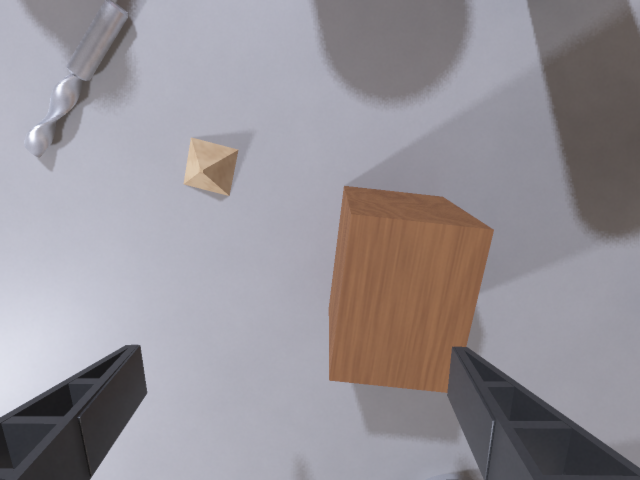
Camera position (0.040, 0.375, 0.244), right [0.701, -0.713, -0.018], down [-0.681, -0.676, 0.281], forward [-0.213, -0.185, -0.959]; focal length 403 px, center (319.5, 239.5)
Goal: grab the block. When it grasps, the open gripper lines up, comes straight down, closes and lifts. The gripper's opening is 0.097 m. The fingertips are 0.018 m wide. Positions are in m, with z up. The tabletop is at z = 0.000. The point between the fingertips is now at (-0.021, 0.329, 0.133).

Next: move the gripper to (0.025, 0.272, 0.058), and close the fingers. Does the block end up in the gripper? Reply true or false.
false
